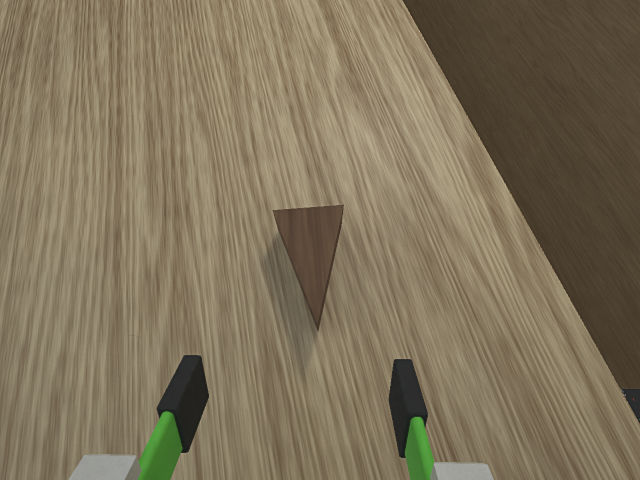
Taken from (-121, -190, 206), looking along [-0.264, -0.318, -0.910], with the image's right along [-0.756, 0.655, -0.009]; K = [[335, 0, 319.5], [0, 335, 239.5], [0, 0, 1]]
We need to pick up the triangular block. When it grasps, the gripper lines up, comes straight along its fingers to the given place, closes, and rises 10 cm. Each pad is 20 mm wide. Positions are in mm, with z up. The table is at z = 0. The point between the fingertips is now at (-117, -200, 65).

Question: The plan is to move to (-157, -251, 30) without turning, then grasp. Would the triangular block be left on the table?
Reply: No
